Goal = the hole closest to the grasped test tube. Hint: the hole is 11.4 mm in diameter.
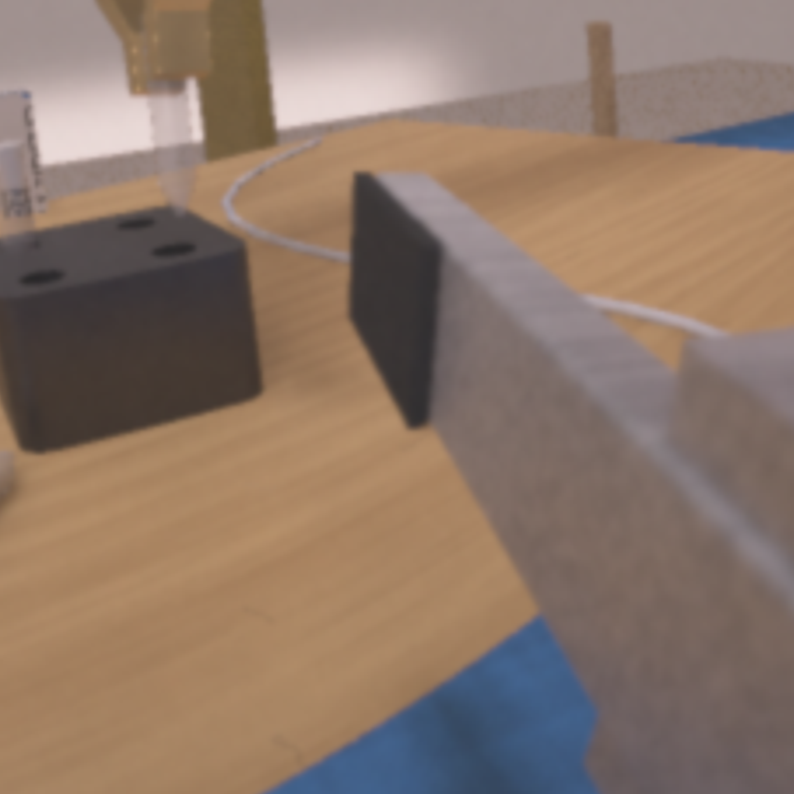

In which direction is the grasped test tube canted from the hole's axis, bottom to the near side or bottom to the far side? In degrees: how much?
19° to the near side

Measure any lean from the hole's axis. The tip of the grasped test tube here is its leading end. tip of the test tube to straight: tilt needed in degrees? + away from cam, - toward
+19°

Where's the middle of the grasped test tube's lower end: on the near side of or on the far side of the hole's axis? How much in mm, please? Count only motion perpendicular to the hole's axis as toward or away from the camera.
Can't tell exactly from this view: somewhere between 3.0 mm to the near side and 11.0 mm to the far side. I'd look again from closer, or from another side.

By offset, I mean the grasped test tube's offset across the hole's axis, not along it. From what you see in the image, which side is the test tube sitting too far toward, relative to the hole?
The right

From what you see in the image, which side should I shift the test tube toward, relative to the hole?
The left

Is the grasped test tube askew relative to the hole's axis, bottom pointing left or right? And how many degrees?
1° left
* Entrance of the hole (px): (173, 250)
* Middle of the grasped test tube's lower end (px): (181, 216)
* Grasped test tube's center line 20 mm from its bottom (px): (172, 136)
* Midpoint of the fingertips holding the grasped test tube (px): (169, 84)
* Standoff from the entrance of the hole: 8.0 mm
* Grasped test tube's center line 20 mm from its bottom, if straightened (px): (170, 136)
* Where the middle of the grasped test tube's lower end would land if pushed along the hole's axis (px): (185, 247)
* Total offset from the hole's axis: 3.1 mm
